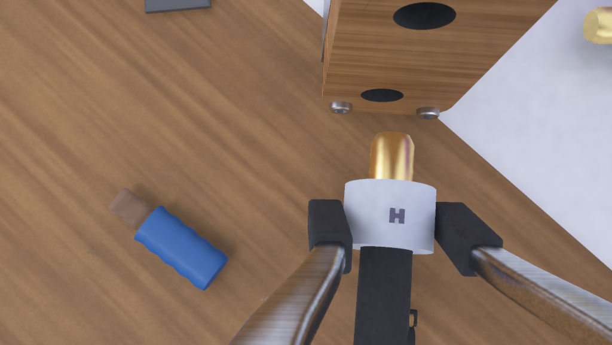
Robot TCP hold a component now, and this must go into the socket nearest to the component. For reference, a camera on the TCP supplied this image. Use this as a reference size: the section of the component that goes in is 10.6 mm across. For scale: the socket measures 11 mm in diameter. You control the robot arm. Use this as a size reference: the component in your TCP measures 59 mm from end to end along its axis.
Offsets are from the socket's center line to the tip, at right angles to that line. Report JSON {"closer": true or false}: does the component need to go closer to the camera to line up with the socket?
{"closer": false}
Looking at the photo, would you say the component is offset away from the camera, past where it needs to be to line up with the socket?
No
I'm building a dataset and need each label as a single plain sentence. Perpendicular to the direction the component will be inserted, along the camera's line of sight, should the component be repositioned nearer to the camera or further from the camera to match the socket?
It should be repositioned further from the camera.
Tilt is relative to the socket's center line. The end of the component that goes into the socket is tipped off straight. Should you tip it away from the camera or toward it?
toward
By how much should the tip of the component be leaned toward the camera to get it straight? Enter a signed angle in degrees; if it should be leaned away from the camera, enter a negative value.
2°
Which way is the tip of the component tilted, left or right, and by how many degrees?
Right, 2 degrees
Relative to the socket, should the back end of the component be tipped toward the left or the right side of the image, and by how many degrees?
Toward the right side, 2 degrees
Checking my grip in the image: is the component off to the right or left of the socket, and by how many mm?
Right, 3.1 mm
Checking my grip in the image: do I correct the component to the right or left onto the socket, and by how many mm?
Left, 3.1 mm
